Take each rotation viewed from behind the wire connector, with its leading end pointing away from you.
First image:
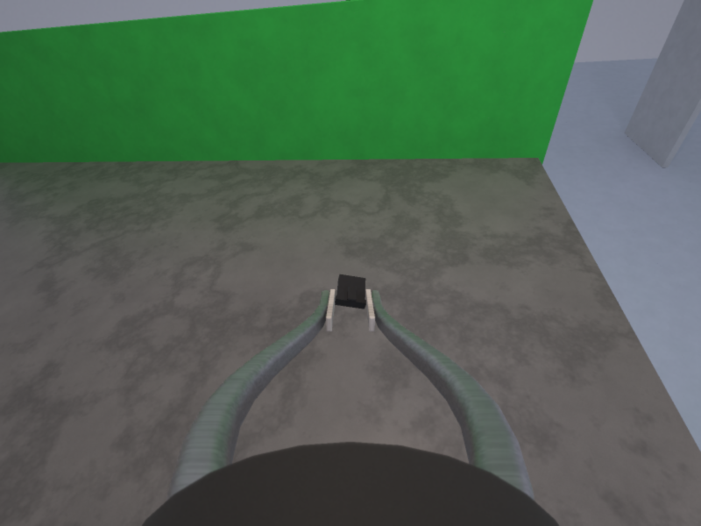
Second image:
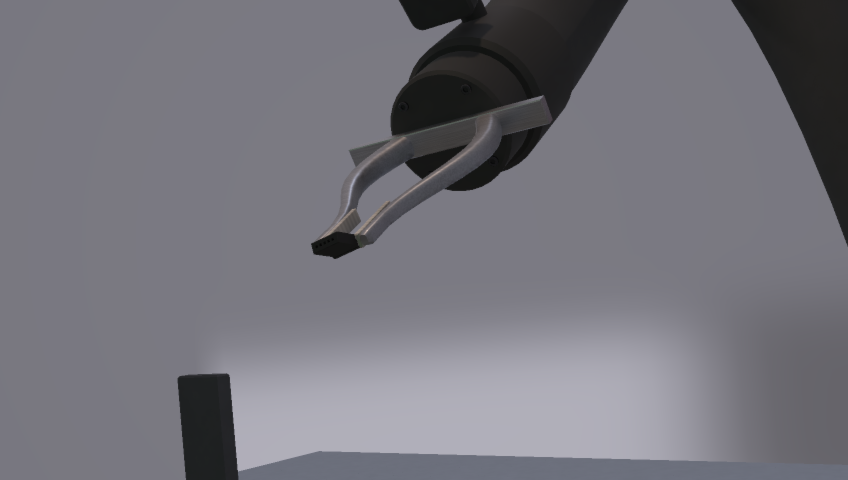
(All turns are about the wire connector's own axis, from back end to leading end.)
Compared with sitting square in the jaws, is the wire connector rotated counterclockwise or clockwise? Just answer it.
clockwise
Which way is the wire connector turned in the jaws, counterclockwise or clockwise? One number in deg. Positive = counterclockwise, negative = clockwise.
-10
